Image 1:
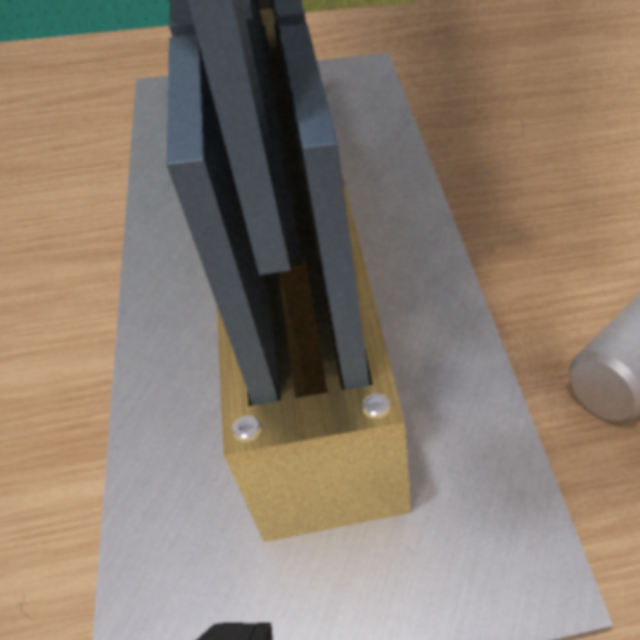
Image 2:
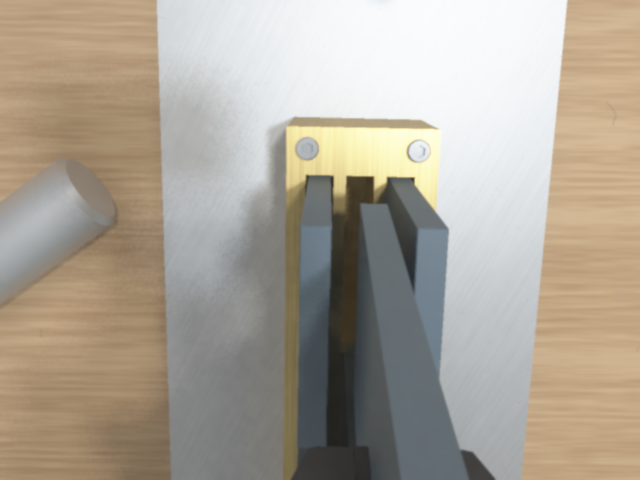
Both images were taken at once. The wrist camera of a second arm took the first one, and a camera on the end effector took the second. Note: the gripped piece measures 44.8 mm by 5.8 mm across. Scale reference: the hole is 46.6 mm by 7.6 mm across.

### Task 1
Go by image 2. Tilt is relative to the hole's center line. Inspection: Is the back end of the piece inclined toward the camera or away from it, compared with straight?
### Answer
The back end is inclined 3° away from the camera.

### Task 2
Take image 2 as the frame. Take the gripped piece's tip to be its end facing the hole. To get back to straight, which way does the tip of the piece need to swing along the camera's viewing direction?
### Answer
Away from the camera

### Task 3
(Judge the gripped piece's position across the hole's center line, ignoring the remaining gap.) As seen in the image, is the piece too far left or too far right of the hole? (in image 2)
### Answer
Too far right

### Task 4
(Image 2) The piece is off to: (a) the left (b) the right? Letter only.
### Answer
b

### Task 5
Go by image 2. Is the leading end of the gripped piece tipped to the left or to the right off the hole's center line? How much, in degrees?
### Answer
1° right

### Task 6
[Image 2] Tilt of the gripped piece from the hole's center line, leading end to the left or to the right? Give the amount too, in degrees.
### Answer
1° right
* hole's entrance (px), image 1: [301, 325]
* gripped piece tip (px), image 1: [267, 209]
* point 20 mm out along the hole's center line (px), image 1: [286, 262]
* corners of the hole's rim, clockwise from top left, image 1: [278, 268], [306, 264], [327, 392], [295, 398]
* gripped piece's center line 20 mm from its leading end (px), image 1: [245, 113]
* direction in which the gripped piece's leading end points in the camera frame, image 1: [0.00, 0.64, 0.77]
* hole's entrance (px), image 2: [357, 261]
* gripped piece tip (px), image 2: [369, 300]
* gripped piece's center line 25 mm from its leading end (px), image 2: [375, 349]
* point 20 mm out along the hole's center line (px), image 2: [360, 282]
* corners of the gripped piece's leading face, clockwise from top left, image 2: [360, 203], [387, 204], [378, 390], [353, 389]
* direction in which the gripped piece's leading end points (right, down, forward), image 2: [0.02, -0.29, 0.96]
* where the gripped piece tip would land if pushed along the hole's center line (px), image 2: [362, 261]
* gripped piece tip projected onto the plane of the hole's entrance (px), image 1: [295, 326]

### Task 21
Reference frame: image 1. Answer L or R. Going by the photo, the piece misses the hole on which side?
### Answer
L

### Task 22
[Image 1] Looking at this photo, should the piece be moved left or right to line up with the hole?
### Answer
It should be moved right.
